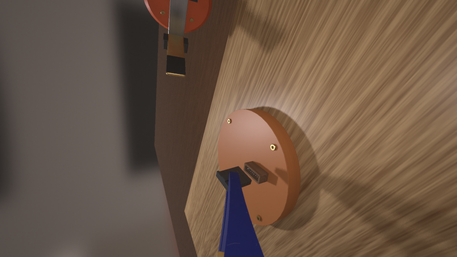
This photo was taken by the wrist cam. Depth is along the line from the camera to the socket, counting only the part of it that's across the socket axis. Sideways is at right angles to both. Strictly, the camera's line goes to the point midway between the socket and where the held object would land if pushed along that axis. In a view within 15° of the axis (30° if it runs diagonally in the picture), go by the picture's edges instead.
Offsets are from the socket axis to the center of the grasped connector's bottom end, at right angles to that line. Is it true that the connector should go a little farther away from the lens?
Yes
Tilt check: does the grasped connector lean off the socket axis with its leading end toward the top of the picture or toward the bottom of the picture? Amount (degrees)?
Up, 2°
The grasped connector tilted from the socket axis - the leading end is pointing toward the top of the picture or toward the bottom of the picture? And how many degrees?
Up, 2°
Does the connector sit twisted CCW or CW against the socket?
It sits twisted 8° CW.
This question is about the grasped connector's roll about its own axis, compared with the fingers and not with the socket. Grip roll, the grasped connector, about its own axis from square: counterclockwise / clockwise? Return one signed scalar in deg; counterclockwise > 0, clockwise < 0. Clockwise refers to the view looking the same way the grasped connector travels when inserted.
0
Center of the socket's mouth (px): (251, 173)
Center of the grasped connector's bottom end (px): (244, 174)
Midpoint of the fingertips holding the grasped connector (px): (232, 176)
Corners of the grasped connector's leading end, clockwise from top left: (238, 165), (252, 180), (250, 184), (237, 169)
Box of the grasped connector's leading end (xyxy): [237, 165, 252, 184]
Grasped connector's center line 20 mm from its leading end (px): (226, 180)
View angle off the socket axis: 55°
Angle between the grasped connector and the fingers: 56°
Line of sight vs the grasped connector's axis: 55°
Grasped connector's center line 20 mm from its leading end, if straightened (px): (225, 179)
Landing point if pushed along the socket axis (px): (254, 172)
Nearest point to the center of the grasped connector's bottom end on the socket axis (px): (241, 175)
